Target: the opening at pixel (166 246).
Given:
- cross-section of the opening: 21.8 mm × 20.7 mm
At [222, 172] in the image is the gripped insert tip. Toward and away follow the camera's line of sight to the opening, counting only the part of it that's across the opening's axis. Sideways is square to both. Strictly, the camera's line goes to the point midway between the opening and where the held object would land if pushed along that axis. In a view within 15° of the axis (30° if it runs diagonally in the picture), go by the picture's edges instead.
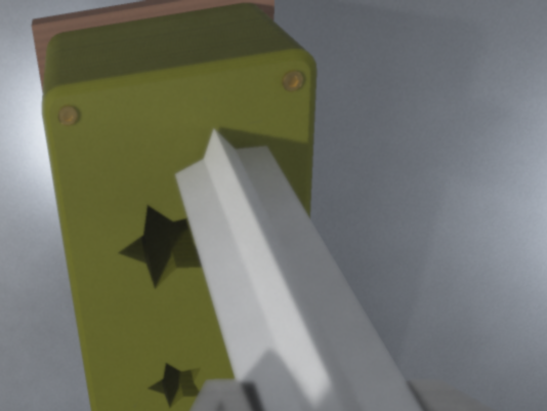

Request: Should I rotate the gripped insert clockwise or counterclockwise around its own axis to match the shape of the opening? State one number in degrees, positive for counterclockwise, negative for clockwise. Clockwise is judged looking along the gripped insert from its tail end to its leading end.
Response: +8
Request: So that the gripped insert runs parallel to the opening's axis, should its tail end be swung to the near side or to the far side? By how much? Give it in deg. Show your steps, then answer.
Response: If it were straight, the gripped insert would be seen about 23° from end-on
It's seen about 24° from end-on
Its tail end leans 24 - 23 = 1° to the far side, so its leading end points to the near side
Answer: 1° to the near side
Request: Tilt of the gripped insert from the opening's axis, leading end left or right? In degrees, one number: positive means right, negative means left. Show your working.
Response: Leading end at [222, 172]
50 mm back along its center line: [272, 289]
If it were straight, that would be at [273, 281]
The difference has a component of 2.8 px left
At about 6.32 px/mm, that's 2.8 / 6.32 = 0.4 mm
Its tail end leans asin(0.4 / 50) = 0° that way
Answer: 0
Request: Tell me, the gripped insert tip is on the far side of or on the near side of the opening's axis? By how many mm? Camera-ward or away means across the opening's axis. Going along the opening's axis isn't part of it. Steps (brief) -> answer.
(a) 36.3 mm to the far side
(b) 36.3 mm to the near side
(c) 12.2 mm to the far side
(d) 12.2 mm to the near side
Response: Leading end at [222, 172], opening at [166, 246]
Gap along the axis ≈ 0.4 mm
Pushed straight in, it lands at [222, 171]
Its miss has a component of 49.9 px to the near side
Scale that way ≈ 4.1 px/mm
Offset = 49.9 / 4.1 = 12.2 mm
Answer: d
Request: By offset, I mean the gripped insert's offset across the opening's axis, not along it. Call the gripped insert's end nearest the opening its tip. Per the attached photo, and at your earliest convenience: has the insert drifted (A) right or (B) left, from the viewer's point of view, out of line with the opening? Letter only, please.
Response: A
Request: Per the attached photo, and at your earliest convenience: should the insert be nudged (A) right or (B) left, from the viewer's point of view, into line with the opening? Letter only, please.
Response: B
